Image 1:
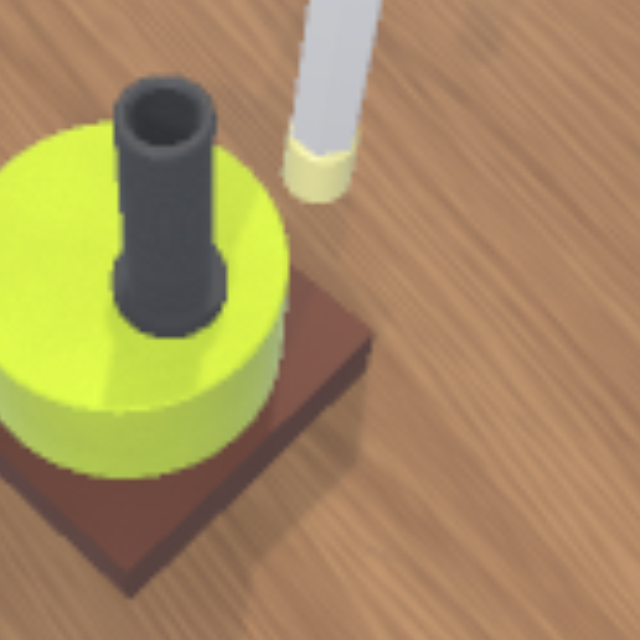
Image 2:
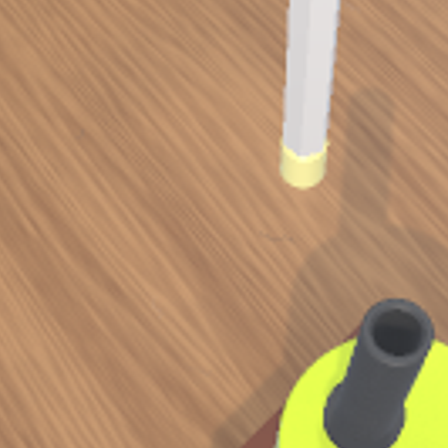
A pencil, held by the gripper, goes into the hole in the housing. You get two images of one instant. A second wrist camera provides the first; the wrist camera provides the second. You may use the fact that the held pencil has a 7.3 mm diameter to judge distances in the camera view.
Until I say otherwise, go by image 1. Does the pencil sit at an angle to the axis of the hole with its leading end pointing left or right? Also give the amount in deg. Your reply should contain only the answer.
2 degrees left
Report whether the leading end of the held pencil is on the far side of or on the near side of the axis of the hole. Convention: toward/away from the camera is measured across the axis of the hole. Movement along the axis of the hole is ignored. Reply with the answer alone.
near side
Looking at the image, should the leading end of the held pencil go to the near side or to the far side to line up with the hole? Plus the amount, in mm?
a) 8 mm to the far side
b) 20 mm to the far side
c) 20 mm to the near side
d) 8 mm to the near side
b
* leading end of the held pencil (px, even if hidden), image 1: x=315, y=179
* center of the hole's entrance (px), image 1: x=163, y=113
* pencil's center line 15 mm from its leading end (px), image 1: x=329, y=96
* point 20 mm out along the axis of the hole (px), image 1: x=160, y=10
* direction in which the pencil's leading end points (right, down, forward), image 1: [-0.03, 0.60, 0.80]
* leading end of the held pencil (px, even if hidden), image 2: x=302, y=172
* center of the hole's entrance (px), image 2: x=398, y=330
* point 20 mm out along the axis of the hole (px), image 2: x=419, y=275
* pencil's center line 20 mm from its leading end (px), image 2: x=308, y=97
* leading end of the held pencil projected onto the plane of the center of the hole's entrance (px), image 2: x=294, y=225
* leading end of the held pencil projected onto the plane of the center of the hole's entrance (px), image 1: x=306, y=261
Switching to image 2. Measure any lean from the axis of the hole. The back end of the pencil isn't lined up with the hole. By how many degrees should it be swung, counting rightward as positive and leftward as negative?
+2°
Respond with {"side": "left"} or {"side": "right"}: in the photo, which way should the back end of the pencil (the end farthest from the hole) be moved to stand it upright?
{"side": "right"}
